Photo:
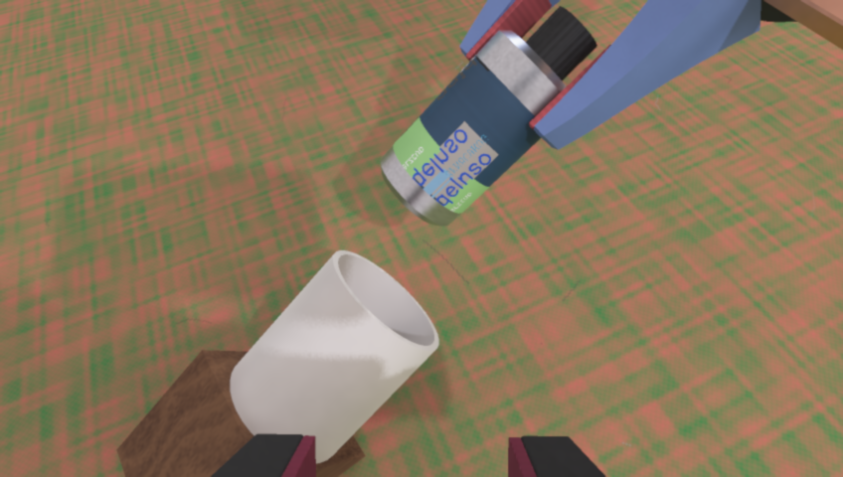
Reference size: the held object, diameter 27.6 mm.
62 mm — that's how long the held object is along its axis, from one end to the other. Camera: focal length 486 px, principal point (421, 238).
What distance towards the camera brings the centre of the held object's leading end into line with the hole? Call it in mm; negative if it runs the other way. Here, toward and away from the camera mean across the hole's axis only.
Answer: 14
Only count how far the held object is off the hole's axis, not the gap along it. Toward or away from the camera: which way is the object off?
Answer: Away from the camera
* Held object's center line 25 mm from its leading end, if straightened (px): (470, 129)
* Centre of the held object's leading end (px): (411, 195)
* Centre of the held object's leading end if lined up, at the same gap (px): (446, 235)
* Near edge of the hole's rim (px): (375, 317)
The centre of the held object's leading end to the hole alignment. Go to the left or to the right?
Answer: Right
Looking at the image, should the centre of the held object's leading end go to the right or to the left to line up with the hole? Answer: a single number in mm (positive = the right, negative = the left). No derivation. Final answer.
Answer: 14
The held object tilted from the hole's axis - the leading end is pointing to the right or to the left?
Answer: Left
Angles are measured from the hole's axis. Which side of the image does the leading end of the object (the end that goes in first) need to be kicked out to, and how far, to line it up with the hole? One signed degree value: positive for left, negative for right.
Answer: -3.3°
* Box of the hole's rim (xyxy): [338, 254, 434, 345]
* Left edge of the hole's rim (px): (341, 255)
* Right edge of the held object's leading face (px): (440, 224)
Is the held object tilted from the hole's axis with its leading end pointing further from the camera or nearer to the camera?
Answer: Further
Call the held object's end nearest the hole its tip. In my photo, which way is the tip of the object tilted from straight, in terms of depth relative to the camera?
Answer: Away from the camera
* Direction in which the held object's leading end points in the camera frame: [-0.68, 0.65, 0.33]
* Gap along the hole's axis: 24 mm
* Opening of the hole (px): (387, 298)
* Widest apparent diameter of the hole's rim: 127 px
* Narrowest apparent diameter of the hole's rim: 39 px
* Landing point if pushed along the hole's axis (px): (359, 253)
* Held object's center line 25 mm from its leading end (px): (473, 133)
